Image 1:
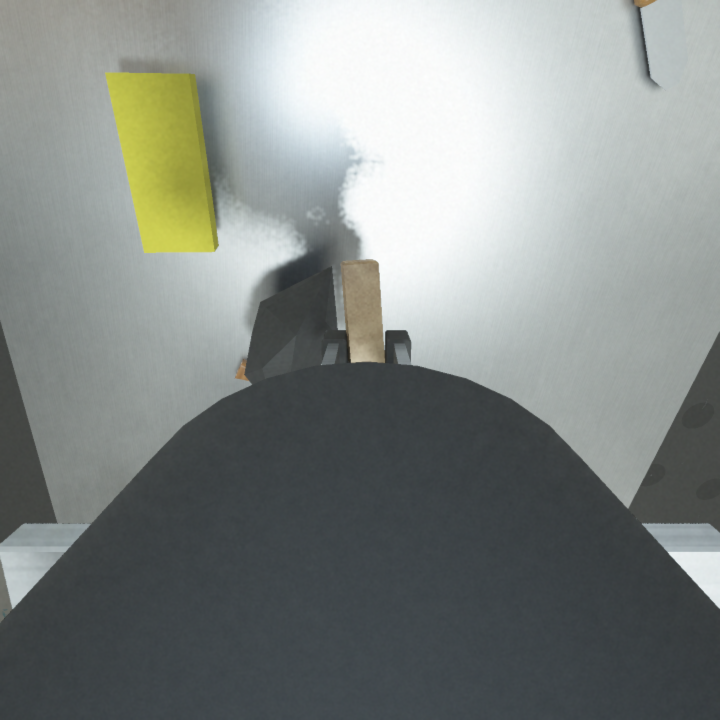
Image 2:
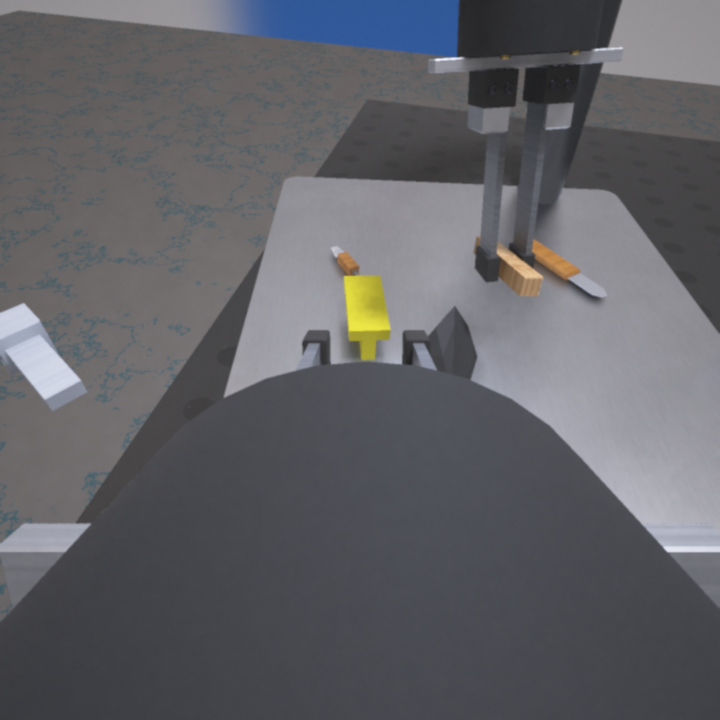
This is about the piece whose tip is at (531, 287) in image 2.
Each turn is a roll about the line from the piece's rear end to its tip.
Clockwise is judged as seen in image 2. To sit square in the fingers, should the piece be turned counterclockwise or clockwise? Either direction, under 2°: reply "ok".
counterclockwise

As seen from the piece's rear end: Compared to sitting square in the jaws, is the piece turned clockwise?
no

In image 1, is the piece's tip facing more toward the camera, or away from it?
away
